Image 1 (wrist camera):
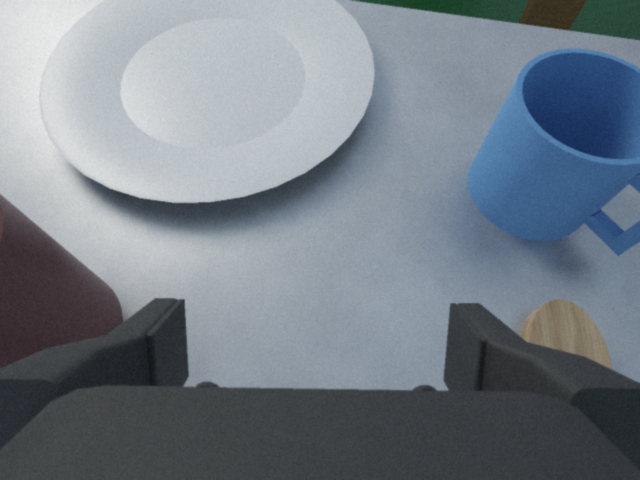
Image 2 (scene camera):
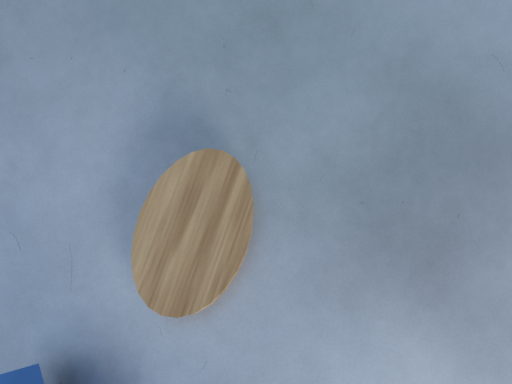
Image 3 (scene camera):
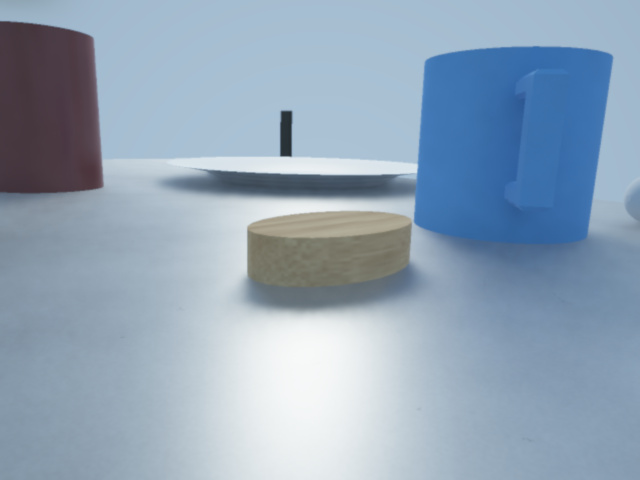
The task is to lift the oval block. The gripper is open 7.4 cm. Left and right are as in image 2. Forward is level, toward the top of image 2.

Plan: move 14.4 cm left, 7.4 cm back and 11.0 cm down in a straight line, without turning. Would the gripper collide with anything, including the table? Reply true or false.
true
